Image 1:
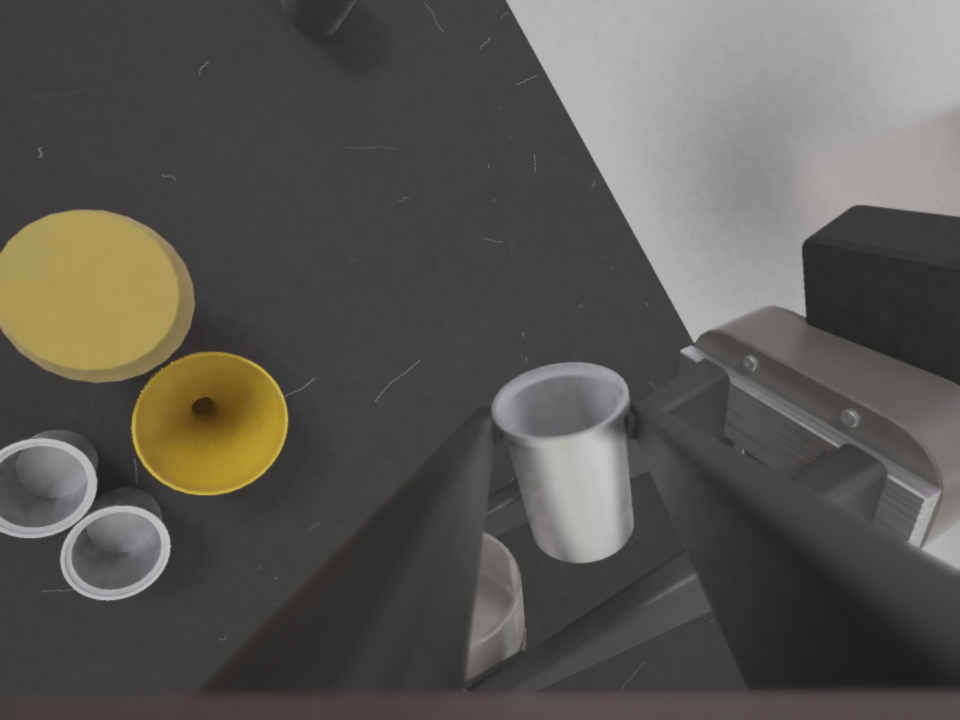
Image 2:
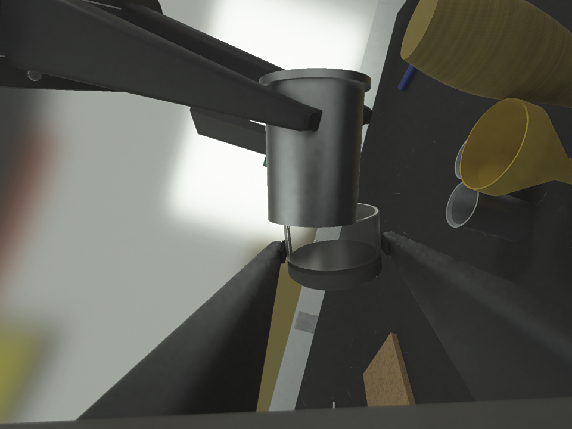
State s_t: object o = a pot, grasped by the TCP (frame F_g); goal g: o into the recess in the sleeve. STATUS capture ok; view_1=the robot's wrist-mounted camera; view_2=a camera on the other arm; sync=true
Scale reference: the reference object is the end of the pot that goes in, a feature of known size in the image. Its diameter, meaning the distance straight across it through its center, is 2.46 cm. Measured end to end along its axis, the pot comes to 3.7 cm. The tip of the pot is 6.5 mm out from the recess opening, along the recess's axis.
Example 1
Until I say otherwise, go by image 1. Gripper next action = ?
Tilt the pot's back end 7 degrees to the right and 3 degrees toward the viewer, pivoting on its tip. Move the pot 34 mm to the left and 9 mm toward the viewer. Then guide it straight in.

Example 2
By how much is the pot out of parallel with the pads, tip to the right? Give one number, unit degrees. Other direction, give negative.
7
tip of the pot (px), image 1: x=581, y=523
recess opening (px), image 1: x=445, y=582
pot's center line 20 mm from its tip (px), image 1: x=569, y=459
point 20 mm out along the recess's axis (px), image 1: x=435, y=523
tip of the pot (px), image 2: x=311, y=219
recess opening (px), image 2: x=330, y=212
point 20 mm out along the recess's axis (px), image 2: x=326, y=159
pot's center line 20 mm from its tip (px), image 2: x=313, y=146
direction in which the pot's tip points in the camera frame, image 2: [-0.01, 0.99, 0.14]
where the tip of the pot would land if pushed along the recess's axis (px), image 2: x=313, y=241
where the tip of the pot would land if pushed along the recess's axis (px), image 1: x=582, y=541

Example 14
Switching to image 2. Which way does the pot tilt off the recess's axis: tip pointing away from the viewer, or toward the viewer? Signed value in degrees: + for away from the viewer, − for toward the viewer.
-5

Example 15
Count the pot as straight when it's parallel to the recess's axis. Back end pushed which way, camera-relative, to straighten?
Toward the camera.
